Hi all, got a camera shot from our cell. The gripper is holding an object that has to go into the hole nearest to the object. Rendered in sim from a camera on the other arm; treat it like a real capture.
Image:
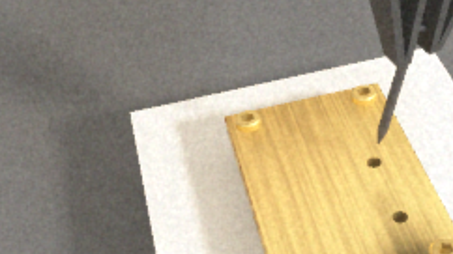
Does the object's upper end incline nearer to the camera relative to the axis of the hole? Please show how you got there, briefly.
Bottom at [378, 144]
10 mm back along its center line: [389, 106]
If it were straight, that would be at [377, 109]
The difference has a component of 4.5 px further from the camera
At about 2.8 px/mm, that's 4.5 / 2.8 = 1.6 mm
Its upper end leans asin(1.6 / 10) = 9° that way, so its bottom points nearer to the camera
Final answer: no
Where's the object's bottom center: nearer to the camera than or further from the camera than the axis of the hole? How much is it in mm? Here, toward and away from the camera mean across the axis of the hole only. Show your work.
Bottom at [378, 144], hole at [373, 162]
Gap along the axis ≈ 7.2 mm
Pushed straight in, it lands at [378, 167]
Its miss has a component of 4.9 px nearer to the camera
Scale that way ≈ 2.8 px/mm
Offset = 4.9 / 2.8 = 1.8 mm
Final answer: nearer, 1.8 mm
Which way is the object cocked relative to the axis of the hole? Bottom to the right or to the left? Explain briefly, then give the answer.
Bottom at [378, 144]
10 mm back along its center line: [389, 106]
If it were straight, that would be at [377, 109]
The difference has a component of 12.5 px to the right
At about 4.48 px/mm, that's 12.5 / 4.48 = 2.8 mm
Its upper end leans asin(2.8 / 10) = 16° that way, so its bottom points to the left
Final answer: left
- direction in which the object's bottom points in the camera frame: [-0.22, 0.74, 0.63]
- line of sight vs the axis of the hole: 48°
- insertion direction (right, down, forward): [0.06, 0.65, 0.76]
